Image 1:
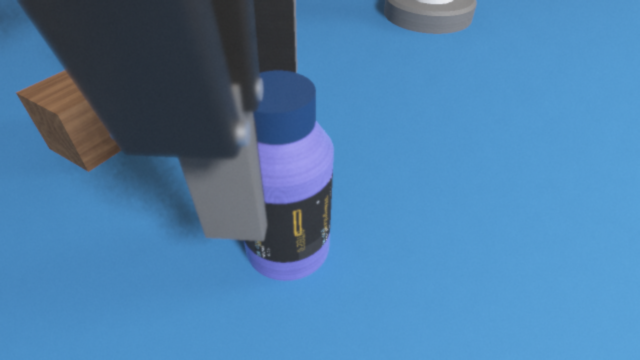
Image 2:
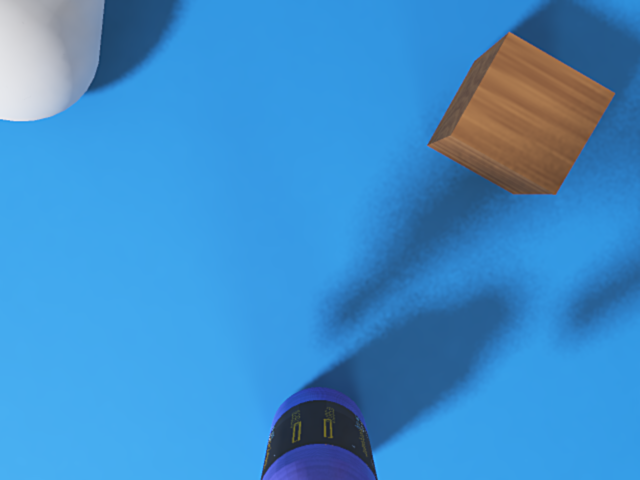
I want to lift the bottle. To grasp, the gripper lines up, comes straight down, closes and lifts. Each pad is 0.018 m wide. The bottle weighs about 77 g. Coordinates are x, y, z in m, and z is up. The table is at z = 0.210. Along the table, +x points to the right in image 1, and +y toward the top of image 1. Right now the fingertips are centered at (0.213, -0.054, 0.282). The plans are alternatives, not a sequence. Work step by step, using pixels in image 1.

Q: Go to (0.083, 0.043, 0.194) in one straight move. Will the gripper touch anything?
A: Path of the gripper's tip: (262, 133) to (103, 145)
Height above the table: 0.072 m to -0.016 m
After 0.151 m, a finger hits the table at (134, 105).
Answer: Yes

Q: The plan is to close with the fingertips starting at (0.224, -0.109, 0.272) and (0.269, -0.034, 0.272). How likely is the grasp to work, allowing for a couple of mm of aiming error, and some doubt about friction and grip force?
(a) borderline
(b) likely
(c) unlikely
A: Open fingertips: (282, 268) and (397, 123)
Their height above the table: 0.062 m
Way in: clear.
Between the pads: nothing. They close 0.002 m to the side of it.
Answer: c
